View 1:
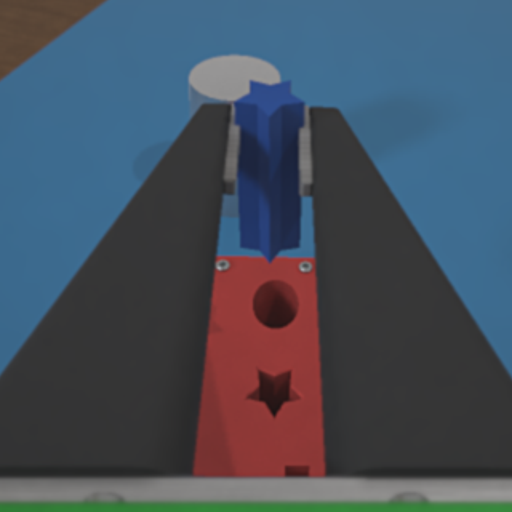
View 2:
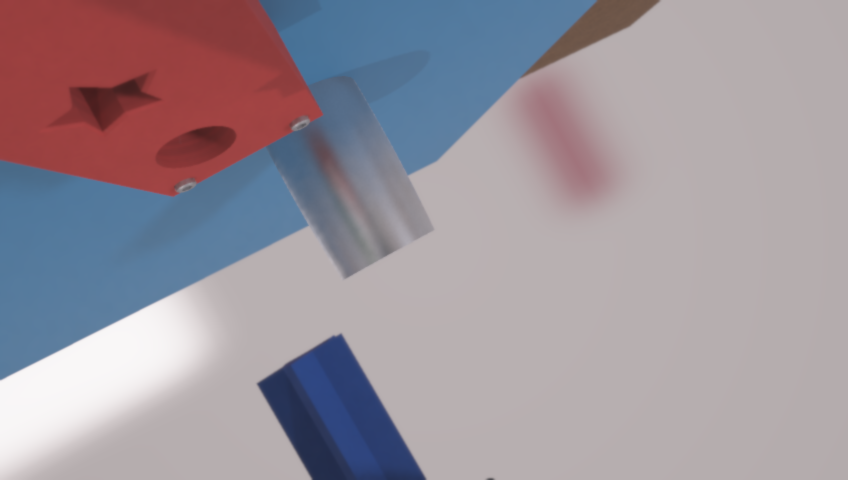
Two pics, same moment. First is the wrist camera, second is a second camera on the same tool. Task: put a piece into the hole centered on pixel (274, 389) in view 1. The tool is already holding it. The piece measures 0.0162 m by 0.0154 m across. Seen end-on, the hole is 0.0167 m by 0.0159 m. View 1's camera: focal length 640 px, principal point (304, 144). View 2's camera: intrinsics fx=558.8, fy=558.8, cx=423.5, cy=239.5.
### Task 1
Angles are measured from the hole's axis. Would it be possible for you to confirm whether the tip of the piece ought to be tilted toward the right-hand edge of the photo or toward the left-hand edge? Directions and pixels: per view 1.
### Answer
It ought to be tilted toward the left-hand edge.
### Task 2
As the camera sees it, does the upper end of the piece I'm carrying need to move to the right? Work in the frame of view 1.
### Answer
Yes
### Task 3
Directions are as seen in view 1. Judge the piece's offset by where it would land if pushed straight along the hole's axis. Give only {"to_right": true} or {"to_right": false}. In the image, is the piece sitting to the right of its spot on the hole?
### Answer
{"to_right": false}
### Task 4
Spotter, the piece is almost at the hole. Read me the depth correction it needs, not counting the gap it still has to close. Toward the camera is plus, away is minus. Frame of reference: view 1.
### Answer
+16.1 mm
